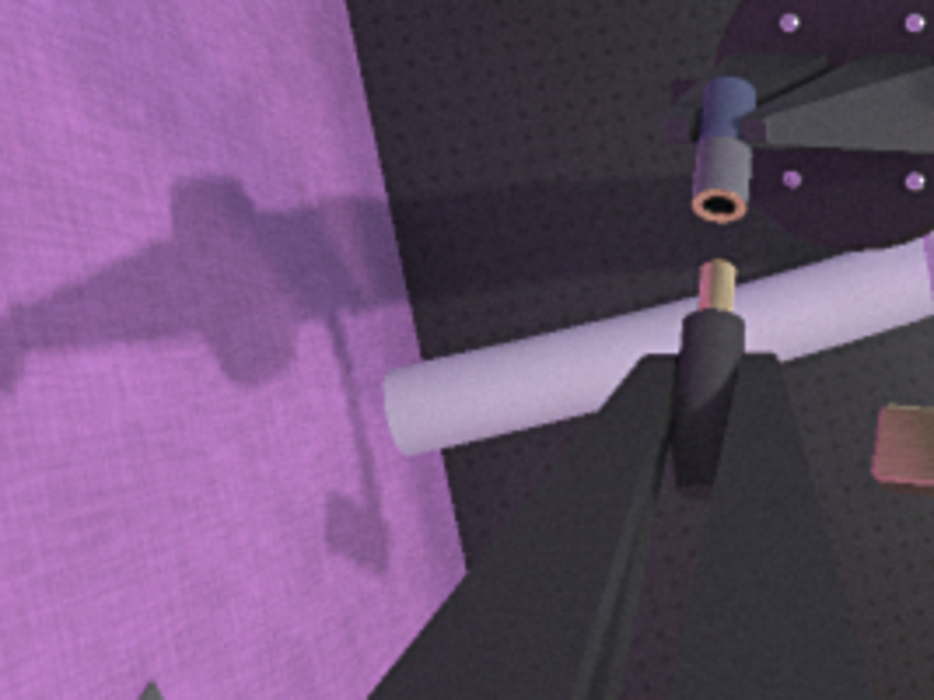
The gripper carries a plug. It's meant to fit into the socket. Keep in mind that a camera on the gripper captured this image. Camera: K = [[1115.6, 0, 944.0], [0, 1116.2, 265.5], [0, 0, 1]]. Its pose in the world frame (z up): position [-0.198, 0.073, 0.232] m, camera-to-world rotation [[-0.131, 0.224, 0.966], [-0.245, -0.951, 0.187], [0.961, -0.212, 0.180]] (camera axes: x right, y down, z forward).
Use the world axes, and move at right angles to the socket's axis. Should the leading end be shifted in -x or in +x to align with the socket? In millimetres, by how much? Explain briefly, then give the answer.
Move right ≈ -0.9 mm, along [0.09, -0.29, 0.95]
Move away from the camera ≈ 5.7 mm, along [0.93, -0.32, -0.18]
x: -0.9 × 0.09 + 5.7 × 0.93 = 5.2 mm
=> +x, 5.2 mm
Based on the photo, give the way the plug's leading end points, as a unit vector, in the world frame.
[0.33, 0.91, 0.24]
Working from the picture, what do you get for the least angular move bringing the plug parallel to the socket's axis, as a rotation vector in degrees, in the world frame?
[0, 0, -2]
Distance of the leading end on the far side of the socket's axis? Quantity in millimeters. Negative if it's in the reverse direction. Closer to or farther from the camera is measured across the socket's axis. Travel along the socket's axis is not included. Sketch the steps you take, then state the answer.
Leading end at (719, 265), socket at (719, 205)
Gap along the axis ≈ 16.5 mm
Pushed straight in, it lands at (726, 186)
Its miss has a component of 19.6 px toward the camera
Scale that way ≈ 3.46 px/mm
Offset = 19.6 / 3.46 = 5.7 mm
=> -5.7
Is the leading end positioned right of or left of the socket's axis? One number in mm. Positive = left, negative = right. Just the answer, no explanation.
-0.9
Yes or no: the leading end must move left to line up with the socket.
Yes
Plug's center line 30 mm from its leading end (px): (704, 434)
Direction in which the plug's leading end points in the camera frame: [-0.04, -0.85, 0.53]
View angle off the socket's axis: 53 degrees
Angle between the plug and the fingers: 25 degrees
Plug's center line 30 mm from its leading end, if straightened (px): (703, 431)
